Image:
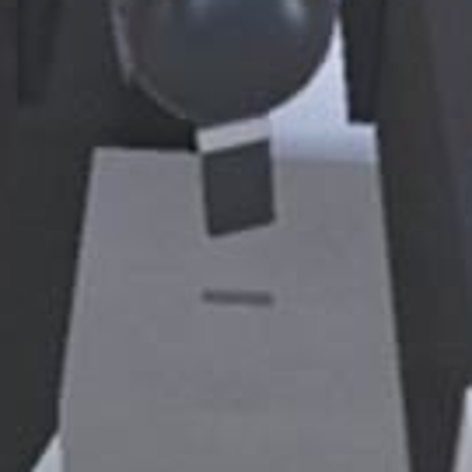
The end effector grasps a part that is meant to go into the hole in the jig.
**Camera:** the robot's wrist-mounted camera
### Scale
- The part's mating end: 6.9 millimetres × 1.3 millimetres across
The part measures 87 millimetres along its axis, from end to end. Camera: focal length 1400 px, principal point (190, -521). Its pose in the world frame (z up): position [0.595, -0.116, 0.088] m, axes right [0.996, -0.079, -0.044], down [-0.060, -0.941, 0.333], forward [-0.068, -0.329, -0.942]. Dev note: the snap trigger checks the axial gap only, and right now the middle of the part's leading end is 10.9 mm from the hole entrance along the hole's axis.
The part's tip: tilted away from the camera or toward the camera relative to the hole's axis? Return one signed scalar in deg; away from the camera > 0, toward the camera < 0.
+1

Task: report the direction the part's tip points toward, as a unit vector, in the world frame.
[-0.02, -1.00, -0.01]

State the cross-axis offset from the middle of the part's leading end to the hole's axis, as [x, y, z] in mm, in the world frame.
[0.1, 0.0, -1.4]

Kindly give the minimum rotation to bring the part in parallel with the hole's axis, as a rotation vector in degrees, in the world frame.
[0, 0, -5]

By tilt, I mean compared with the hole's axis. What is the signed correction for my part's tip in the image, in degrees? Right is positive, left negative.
-5°

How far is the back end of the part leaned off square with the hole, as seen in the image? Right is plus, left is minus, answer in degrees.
-5°

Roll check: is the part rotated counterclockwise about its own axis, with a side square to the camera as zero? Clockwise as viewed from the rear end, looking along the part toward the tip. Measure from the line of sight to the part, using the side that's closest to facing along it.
Yes

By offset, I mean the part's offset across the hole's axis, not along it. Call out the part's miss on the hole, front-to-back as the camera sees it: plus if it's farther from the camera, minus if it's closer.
-1 mm

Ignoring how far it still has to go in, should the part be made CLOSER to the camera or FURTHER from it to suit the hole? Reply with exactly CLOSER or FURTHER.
FURTHER

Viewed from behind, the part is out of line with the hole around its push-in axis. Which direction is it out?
Counterclockwise

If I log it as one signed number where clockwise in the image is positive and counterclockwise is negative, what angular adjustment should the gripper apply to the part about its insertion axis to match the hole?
15°

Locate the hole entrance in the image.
(238, 297)

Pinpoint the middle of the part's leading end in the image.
(240, 226)

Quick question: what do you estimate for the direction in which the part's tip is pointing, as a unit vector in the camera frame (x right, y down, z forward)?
[0.06, 0.94, 0.34]

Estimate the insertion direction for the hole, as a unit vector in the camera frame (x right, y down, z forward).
[-0.03, 0.94, 0.33]

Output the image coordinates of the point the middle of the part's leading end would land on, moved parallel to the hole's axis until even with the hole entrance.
(236, 310)

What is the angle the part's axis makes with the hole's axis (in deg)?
5 degrees
